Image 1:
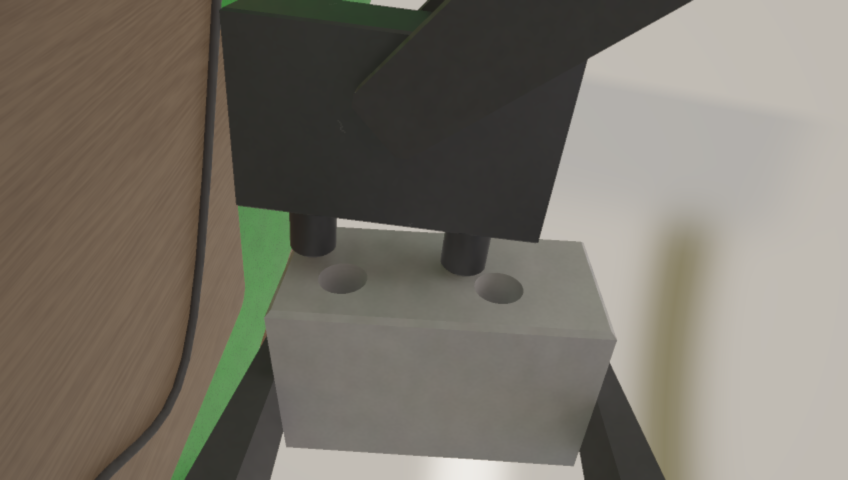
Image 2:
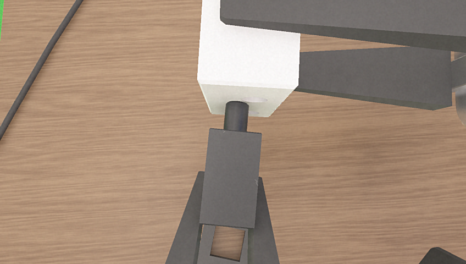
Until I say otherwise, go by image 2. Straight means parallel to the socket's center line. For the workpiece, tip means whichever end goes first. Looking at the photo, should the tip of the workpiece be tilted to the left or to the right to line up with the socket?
To the left.
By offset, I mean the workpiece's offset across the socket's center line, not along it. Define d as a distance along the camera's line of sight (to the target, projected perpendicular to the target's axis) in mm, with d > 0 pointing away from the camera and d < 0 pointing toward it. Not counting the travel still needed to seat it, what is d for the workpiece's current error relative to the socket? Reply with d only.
6.3
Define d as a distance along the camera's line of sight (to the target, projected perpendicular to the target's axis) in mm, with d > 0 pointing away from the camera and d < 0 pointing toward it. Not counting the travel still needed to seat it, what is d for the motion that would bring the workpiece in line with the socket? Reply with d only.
-6.3
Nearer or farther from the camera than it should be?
farther
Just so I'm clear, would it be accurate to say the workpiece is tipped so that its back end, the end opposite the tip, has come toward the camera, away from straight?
Yes
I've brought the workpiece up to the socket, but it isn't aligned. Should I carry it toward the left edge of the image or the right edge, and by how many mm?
The right edge, 6.1 mm
